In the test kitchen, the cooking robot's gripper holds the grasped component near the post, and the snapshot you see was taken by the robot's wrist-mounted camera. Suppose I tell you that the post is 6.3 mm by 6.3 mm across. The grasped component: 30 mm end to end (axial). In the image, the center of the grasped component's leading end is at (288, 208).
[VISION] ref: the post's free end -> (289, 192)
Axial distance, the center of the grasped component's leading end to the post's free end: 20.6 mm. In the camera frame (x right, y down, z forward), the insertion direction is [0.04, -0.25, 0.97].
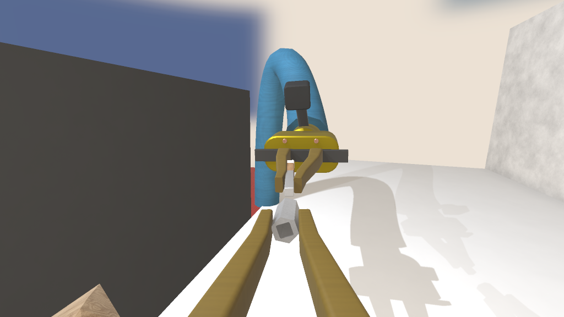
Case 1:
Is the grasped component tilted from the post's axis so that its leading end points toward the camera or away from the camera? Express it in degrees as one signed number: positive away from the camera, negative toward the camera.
6
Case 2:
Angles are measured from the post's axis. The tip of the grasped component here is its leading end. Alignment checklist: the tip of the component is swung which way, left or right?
right
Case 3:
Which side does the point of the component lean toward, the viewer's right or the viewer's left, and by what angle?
The viewer's right, 3°
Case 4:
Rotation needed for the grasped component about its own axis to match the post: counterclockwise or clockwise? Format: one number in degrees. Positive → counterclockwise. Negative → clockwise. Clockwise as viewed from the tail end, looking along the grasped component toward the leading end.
-18
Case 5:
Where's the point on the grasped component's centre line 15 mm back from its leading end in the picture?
(286, 218)
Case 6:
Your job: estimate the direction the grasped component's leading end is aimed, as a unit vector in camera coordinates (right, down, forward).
[0.09, -0.15, 0.98]
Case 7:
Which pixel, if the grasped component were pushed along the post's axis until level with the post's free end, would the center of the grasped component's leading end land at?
(289, 194)
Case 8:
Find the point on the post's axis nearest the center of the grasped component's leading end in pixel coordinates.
(288, 205)
